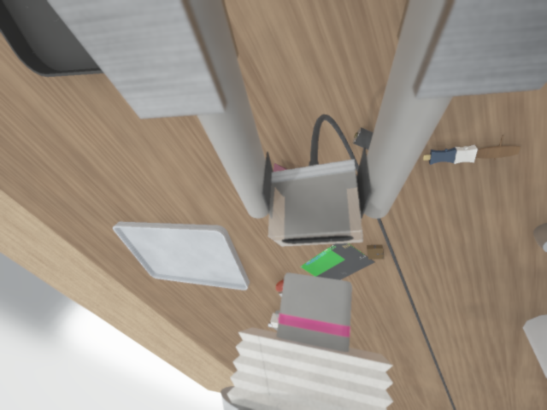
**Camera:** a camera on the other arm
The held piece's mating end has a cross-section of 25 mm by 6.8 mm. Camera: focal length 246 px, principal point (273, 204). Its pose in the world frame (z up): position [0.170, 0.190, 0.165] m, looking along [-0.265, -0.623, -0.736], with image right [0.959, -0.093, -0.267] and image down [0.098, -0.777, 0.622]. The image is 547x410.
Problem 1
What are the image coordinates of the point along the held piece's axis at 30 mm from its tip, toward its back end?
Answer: (309, 369)
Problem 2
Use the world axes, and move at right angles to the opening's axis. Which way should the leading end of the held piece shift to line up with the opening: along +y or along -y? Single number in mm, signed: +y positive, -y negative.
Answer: 4.3
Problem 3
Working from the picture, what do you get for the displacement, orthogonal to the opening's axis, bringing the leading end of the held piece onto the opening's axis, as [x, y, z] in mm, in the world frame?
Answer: [0.1, 4.3, 2.3]
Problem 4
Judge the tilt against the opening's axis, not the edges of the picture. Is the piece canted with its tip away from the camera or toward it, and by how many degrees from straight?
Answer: Tip toward the camera, 2°
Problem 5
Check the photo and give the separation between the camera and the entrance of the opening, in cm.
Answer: 9.6 cm
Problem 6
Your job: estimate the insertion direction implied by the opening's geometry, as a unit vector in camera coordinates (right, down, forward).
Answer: [0.04, -0.92, 0.38]
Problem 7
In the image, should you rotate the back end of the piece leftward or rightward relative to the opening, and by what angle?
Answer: Rightward, 7°
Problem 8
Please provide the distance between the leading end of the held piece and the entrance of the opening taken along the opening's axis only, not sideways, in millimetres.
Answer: 13.2 mm
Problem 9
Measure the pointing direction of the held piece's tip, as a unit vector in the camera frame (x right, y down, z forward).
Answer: [0.16, -0.93, 0.33]
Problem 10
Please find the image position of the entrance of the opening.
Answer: (316, 239)
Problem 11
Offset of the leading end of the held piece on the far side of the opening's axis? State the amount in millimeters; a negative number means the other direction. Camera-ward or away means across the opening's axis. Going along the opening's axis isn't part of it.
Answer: 4.9
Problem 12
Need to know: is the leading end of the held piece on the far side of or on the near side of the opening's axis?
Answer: Far side
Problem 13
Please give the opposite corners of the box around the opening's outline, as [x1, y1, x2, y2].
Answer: [283, 236, 350, 243]
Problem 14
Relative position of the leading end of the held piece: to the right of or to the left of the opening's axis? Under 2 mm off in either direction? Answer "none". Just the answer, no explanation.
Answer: none
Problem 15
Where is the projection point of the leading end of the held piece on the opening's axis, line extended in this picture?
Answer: (317, 276)
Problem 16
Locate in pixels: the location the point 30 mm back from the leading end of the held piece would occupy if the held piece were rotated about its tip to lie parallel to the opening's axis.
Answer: (320, 372)
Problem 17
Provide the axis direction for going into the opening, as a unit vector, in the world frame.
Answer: [-0.16, 0.47, -0.87]
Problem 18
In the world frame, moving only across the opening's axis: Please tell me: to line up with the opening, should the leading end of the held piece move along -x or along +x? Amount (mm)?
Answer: +x, 0.1 mm
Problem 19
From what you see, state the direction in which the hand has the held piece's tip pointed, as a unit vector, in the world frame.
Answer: [-0.03, 0.50, -0.86]
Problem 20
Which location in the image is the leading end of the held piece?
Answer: (317, 277)
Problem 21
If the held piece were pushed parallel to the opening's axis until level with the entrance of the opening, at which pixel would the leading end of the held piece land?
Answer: (316, 243)
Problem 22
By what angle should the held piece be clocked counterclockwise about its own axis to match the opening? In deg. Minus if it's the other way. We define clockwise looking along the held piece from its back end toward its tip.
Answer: 9
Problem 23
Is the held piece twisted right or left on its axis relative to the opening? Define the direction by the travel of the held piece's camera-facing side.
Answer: Right
